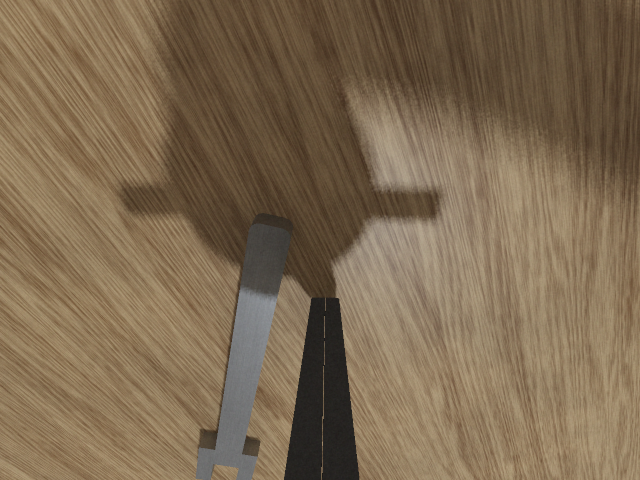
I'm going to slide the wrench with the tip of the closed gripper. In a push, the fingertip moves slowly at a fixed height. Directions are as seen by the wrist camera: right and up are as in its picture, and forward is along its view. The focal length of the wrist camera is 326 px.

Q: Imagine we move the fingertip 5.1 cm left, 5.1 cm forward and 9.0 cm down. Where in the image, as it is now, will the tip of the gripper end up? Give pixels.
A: (244, 426)

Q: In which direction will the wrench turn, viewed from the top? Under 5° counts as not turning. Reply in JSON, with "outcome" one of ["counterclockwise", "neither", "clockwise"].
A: {"outcome": "neither"}

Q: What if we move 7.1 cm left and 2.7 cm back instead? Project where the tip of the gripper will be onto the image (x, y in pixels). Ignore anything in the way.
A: (152, 315)
